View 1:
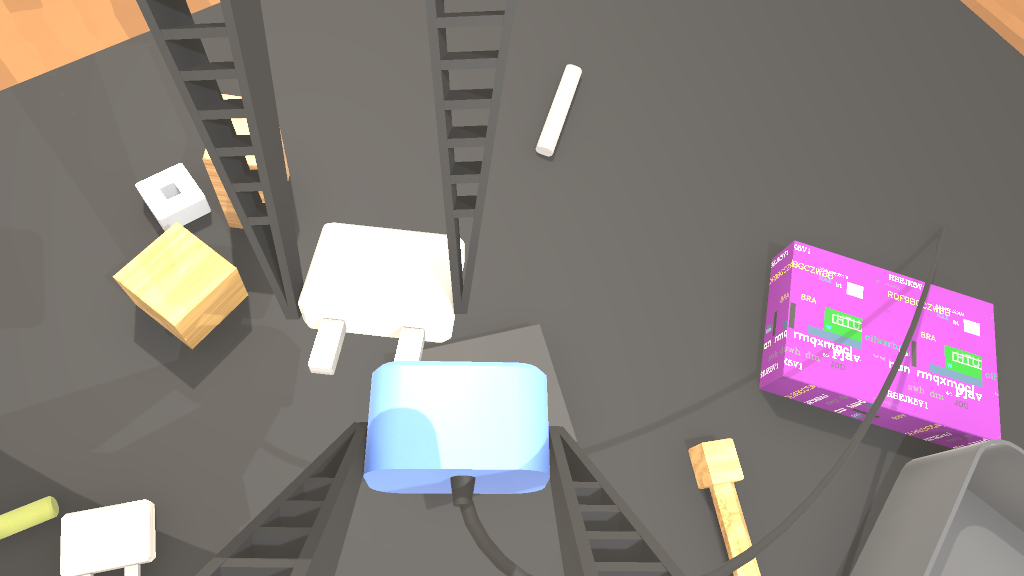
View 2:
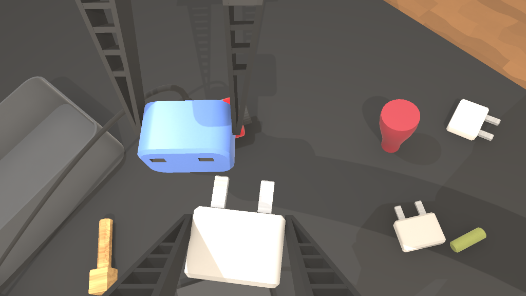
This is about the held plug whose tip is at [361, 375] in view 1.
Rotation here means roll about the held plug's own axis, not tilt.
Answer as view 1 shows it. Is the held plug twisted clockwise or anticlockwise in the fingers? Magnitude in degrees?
5.2 deg clockwise
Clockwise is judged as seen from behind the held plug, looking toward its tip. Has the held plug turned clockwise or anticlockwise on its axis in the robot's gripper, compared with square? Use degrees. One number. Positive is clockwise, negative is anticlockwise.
-5.2
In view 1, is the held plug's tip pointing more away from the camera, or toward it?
toward
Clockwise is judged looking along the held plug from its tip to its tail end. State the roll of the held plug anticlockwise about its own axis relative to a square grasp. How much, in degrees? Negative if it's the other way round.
-5.2
